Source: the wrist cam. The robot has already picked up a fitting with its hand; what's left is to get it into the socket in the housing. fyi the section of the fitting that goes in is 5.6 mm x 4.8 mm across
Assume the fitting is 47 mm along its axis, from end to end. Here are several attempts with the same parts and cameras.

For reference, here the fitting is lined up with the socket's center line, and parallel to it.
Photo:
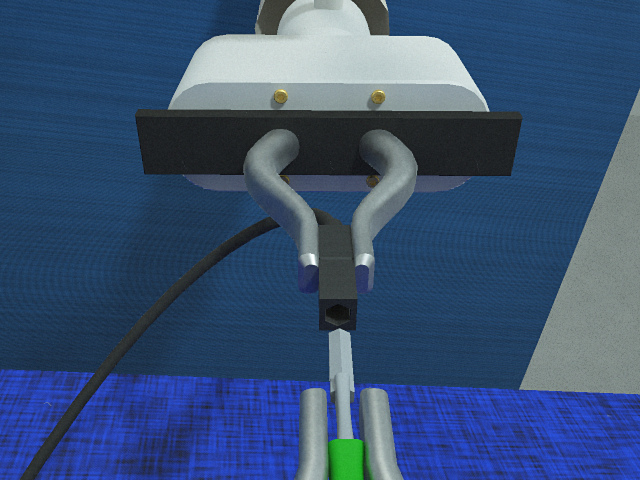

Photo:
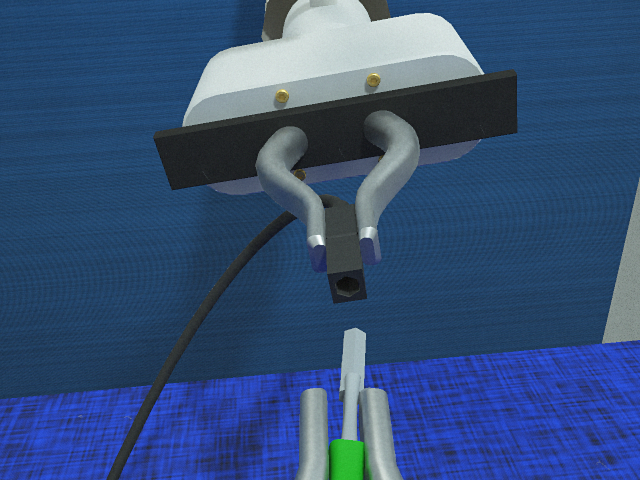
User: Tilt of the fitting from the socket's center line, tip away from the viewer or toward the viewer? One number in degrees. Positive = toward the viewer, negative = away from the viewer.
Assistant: 1
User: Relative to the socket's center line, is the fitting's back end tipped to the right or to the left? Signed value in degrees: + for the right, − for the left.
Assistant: -6
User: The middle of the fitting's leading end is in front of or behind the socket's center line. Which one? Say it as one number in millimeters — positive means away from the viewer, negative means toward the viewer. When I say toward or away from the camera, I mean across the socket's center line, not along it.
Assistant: -1.5
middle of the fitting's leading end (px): (354, 336)

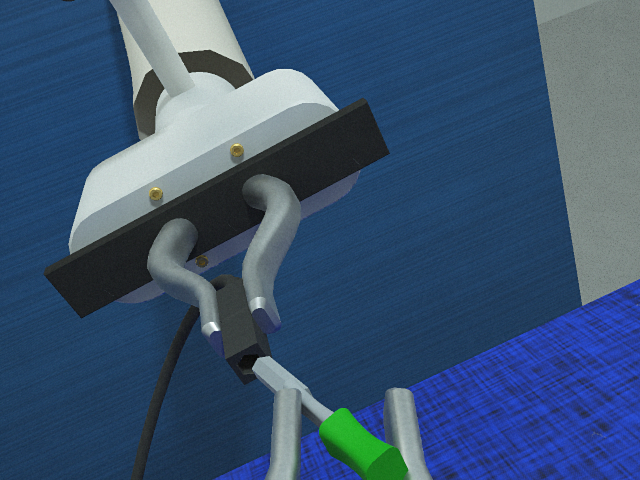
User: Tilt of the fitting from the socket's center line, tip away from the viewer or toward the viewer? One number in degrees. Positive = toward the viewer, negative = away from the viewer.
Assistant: -9
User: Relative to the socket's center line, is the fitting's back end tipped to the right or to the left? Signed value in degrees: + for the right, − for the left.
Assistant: 20
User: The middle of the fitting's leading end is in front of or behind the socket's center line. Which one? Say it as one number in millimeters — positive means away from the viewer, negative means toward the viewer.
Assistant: -8.3
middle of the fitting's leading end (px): (262, 366)

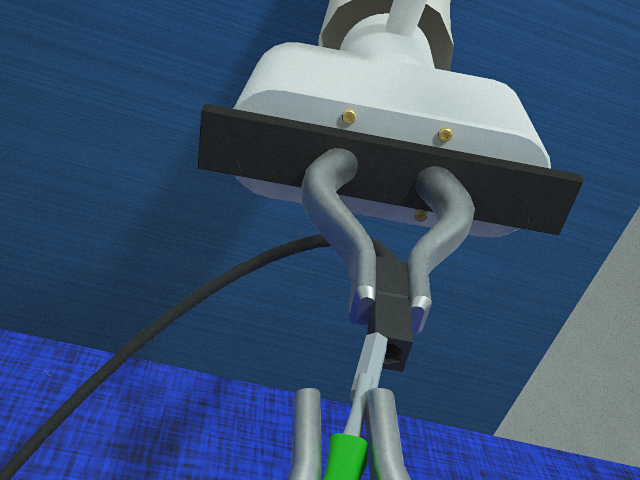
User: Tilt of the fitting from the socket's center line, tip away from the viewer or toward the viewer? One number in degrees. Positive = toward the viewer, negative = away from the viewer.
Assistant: -2
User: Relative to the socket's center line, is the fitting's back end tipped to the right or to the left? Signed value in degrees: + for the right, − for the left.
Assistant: -9
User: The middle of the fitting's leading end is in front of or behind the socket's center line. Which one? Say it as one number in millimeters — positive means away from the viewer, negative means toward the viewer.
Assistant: -6.0
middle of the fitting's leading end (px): (376, 341)

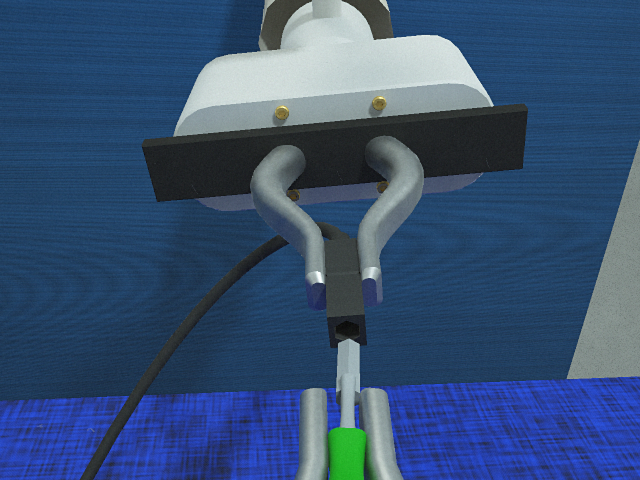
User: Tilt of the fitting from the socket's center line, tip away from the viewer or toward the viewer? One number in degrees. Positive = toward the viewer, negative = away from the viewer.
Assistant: -9
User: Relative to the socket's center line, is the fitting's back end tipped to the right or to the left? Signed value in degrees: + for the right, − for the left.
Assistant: -3
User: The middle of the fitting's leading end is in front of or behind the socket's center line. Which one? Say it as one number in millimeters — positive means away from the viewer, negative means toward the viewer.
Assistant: 0.0
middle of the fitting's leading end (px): (348, 348)

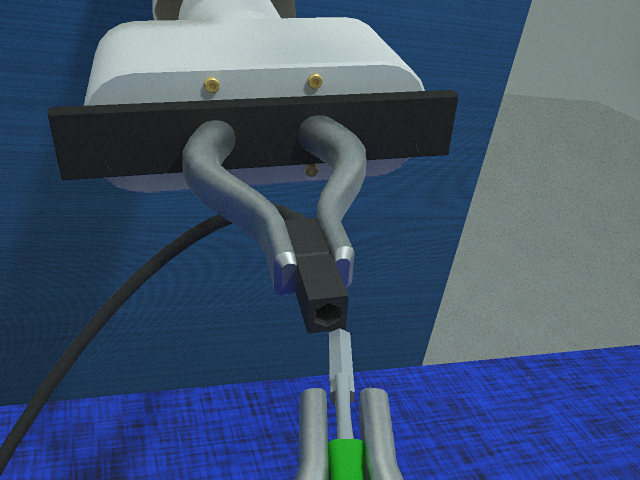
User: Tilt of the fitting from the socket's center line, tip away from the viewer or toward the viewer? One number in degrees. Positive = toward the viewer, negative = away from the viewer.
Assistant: -4
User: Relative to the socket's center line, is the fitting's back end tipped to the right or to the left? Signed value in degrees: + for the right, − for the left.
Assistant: -11
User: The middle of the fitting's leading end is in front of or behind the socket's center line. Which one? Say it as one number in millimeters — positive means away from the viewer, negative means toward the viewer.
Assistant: 7.1
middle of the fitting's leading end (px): (339, 337)

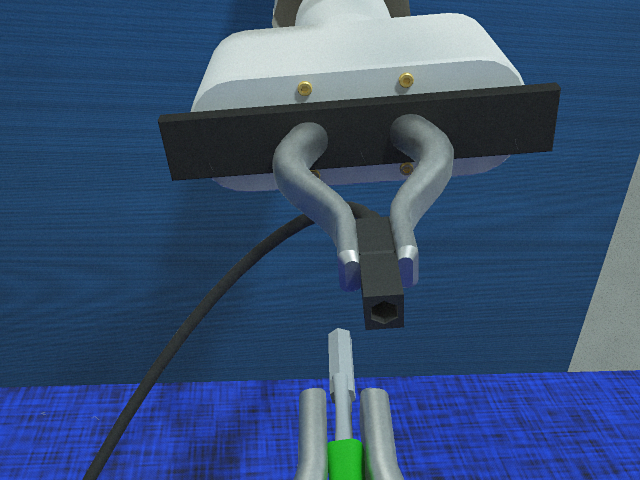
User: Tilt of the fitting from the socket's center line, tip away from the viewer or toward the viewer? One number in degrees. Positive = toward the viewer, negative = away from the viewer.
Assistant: 0
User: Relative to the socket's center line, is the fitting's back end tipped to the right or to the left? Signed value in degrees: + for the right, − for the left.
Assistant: 0
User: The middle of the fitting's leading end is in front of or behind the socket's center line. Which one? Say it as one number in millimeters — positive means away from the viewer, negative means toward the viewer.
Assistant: 4.4
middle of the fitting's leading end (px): (339, 336)
